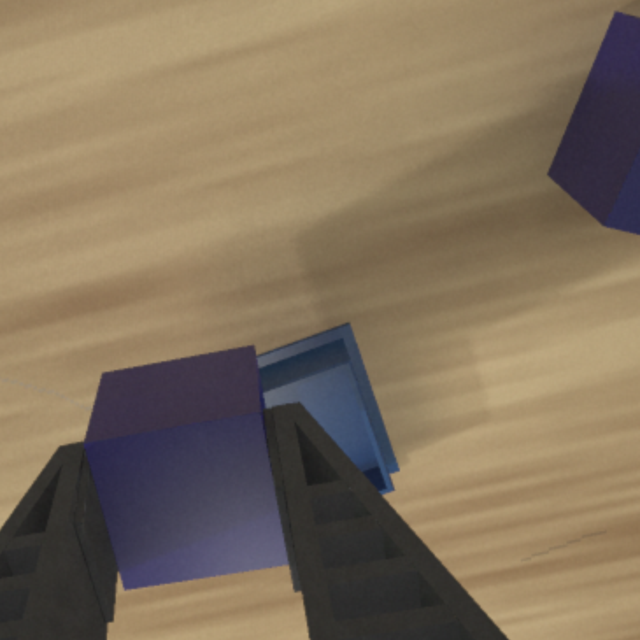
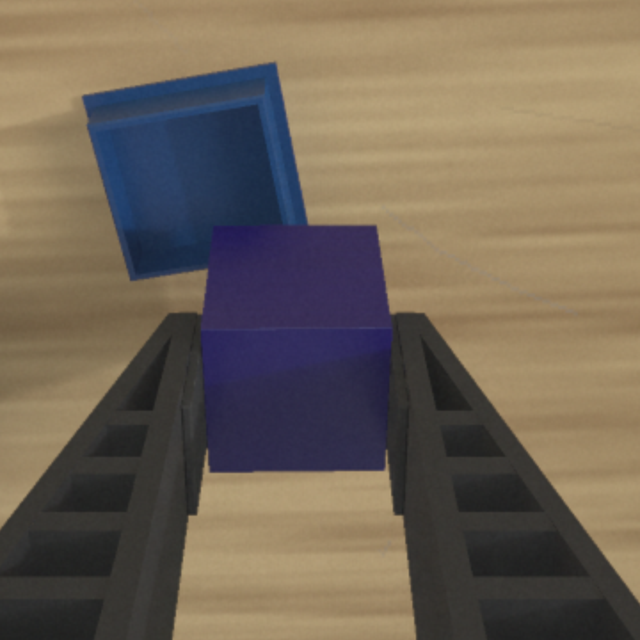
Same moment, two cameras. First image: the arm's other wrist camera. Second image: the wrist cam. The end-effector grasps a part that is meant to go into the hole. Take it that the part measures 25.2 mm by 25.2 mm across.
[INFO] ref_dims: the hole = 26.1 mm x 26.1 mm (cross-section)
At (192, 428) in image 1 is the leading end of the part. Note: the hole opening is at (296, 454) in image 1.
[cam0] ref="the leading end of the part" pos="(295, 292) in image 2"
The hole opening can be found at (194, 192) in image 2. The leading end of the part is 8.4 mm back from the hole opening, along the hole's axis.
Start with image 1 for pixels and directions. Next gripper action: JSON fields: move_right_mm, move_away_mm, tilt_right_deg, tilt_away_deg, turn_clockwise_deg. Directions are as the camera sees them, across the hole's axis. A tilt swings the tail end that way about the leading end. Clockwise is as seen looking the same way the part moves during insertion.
{"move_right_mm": 17.4, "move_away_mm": 12.5, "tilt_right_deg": 1, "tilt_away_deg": 4, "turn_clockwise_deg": -10}
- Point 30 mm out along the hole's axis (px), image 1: (315, 552)
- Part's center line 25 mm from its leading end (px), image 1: (189, 499)
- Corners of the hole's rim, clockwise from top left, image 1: (202, 419), (345, 368), (387, 488), (253, 532)
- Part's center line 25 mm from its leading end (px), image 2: (296, 394)
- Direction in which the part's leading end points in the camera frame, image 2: [-0.02, -0.47, 0.88]
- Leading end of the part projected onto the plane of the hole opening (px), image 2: (295, 267)
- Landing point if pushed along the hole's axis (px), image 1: (192, 404)

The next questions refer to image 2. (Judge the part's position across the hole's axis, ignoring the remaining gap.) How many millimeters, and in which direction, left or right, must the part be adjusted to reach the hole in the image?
18.0 mm, left

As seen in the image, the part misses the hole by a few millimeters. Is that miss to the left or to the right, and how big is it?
To the right, 18.0 mm

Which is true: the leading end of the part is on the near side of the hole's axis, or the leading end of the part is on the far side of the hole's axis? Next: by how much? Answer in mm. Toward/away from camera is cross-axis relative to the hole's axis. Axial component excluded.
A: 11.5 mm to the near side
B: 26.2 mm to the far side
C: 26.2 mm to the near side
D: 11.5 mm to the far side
D

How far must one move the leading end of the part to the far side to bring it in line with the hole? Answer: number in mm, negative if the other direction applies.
-11.5

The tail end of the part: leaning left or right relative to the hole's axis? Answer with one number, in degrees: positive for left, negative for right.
-1
